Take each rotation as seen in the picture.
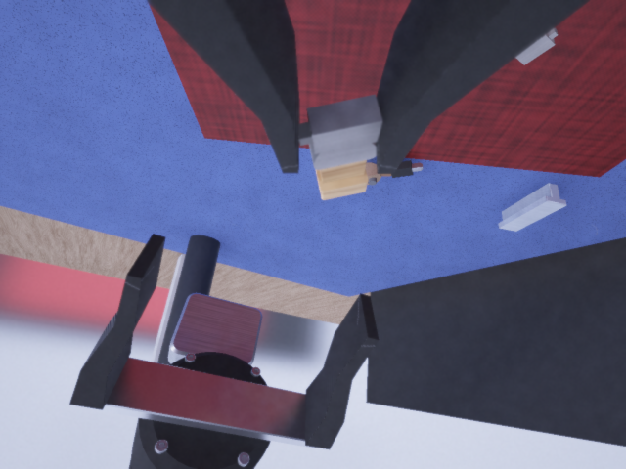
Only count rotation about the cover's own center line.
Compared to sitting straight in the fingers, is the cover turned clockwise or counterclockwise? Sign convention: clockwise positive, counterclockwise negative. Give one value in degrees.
-11.4
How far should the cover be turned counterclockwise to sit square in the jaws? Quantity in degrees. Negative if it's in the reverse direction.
-11.4
